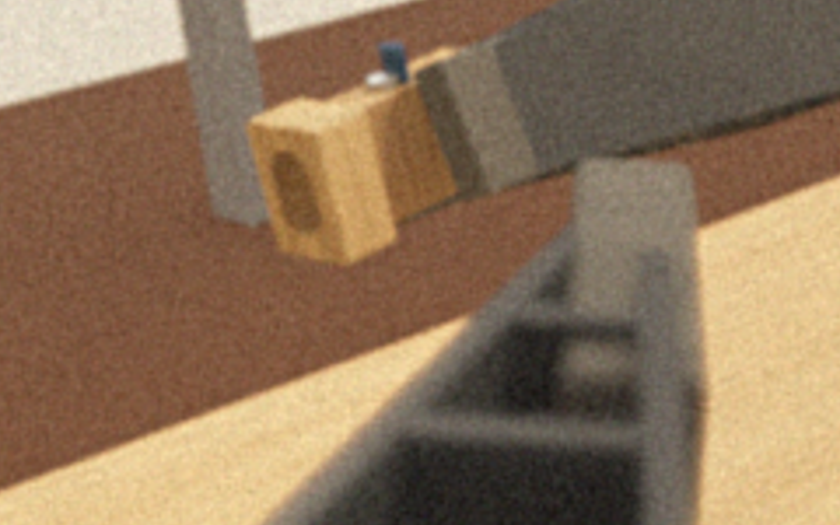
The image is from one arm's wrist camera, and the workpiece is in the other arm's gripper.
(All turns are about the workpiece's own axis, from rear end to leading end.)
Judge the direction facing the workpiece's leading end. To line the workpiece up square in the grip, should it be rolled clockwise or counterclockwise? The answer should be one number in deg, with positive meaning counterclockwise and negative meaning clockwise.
18

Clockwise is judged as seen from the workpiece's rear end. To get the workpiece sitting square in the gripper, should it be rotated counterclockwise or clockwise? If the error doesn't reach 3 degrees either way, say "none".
Clockwise

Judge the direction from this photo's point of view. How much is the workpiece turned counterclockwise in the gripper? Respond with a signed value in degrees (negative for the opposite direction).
-18

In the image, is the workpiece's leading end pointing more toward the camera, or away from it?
Toward
